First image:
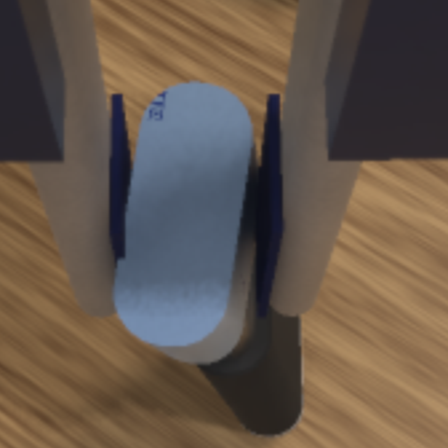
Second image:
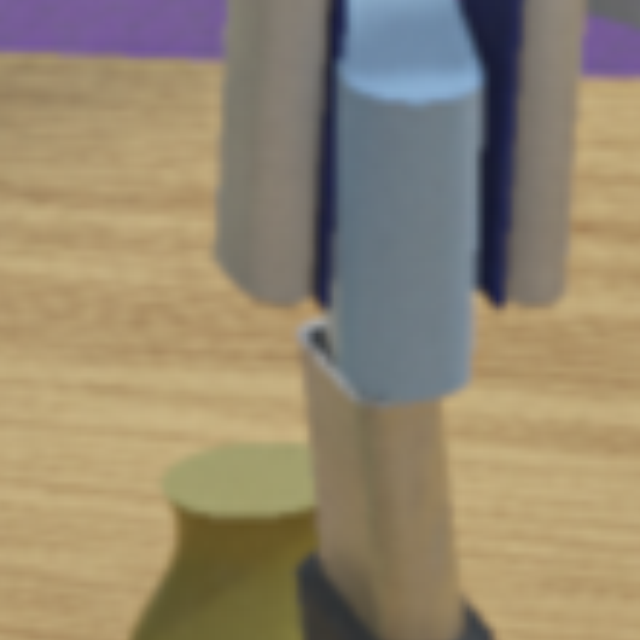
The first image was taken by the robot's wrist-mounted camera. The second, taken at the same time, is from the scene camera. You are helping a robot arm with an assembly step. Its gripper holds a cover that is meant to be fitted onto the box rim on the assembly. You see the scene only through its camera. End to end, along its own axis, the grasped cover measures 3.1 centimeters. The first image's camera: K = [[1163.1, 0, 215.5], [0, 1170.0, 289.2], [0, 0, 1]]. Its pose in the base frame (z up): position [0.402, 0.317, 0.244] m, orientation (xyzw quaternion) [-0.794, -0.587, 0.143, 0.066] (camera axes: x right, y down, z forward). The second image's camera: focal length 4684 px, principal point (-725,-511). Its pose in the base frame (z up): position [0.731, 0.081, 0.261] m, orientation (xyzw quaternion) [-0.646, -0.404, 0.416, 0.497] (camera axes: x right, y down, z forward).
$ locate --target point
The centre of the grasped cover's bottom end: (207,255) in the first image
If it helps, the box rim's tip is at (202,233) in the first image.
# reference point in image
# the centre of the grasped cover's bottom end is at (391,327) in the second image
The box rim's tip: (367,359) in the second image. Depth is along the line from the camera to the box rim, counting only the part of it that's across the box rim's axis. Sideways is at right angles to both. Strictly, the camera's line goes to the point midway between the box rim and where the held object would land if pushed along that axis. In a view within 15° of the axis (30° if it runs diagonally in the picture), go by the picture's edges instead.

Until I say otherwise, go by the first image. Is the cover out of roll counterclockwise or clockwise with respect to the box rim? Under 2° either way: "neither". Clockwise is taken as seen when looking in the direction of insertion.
clockwise

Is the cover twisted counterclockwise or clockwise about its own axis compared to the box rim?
clockwise

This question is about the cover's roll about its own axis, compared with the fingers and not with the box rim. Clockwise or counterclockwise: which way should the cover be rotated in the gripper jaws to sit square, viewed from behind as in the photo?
Counterclockwise

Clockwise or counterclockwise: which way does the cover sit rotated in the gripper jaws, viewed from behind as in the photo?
Clockwise

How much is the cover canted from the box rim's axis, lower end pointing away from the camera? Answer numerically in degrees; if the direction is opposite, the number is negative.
+9.9

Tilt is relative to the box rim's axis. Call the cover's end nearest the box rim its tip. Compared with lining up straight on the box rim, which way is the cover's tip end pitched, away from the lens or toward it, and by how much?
Away from the lens, 9.9°

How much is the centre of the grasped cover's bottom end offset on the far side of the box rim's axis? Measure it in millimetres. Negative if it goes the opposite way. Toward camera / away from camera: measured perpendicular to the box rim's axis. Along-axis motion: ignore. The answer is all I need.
-5.1

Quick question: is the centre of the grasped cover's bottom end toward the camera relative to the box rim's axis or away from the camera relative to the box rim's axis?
toward

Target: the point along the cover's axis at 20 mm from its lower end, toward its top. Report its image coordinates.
(193,230)

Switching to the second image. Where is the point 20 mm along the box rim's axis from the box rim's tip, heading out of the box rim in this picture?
(347,165)

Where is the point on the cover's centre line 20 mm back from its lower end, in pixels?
(395,140)

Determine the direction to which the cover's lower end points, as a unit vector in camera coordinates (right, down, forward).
[0.05, 0.95, 0.31]

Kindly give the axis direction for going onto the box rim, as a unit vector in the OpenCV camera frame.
[0.14, 0.98, 0.16]

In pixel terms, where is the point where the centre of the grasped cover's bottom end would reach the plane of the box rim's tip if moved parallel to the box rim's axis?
(396,374)

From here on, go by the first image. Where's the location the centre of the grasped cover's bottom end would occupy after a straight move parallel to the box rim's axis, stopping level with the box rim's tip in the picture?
(212,266)

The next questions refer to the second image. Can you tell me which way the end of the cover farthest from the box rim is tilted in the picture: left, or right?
Right

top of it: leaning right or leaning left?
right
